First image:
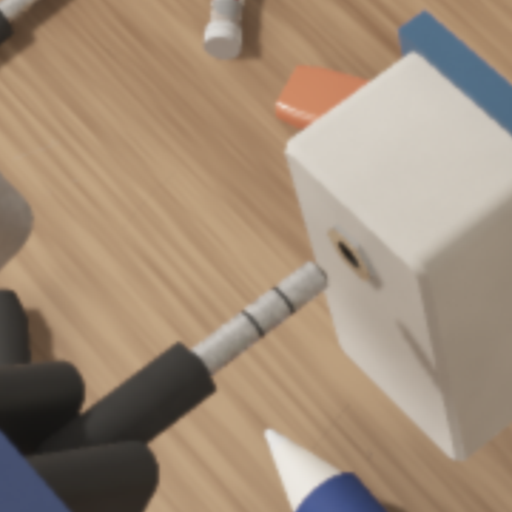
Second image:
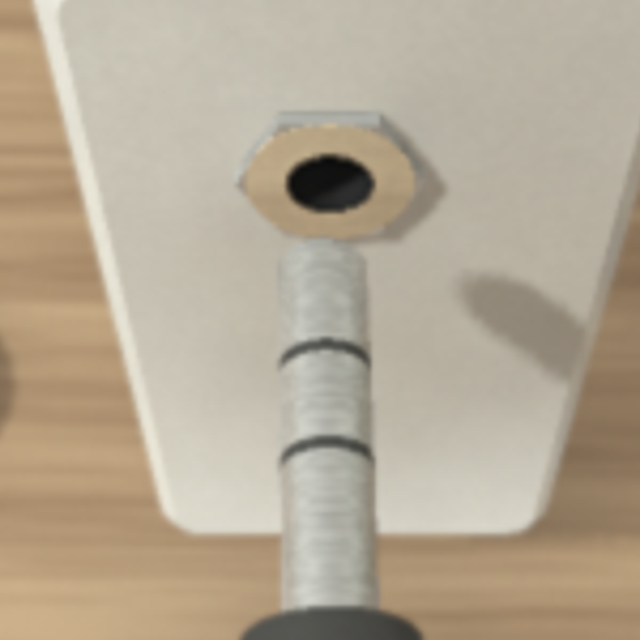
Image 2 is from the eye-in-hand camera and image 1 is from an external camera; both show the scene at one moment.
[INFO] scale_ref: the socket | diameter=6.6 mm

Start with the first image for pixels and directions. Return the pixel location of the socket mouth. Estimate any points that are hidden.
(348, 254)
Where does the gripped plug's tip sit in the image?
(321, 272)
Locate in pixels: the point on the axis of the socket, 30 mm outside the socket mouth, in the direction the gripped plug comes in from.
(224, 348)
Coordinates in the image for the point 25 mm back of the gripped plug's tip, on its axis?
(217, 350)
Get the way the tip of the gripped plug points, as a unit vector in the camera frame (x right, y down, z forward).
[0.72, -0.58, 0.39]
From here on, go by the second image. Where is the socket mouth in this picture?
(329, 184)
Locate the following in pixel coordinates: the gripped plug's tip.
(322, 257)
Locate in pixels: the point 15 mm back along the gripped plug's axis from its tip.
(326, 440)
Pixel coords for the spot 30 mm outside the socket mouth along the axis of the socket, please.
(330, 559)
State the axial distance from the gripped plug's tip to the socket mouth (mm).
6.4
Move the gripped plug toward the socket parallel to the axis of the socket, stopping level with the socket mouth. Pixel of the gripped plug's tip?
(322, 183)
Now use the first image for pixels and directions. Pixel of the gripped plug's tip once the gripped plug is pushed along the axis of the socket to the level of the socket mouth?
(347, 252)
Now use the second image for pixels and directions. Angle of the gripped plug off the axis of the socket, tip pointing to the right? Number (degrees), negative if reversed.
-1
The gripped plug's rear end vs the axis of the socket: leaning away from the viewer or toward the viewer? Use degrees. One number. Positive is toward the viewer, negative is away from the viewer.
1
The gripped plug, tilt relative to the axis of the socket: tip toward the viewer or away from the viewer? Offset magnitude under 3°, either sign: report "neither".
neither
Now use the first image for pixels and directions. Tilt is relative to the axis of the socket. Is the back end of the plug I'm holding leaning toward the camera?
Yes.
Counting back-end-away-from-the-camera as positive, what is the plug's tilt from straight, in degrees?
-2 degrees
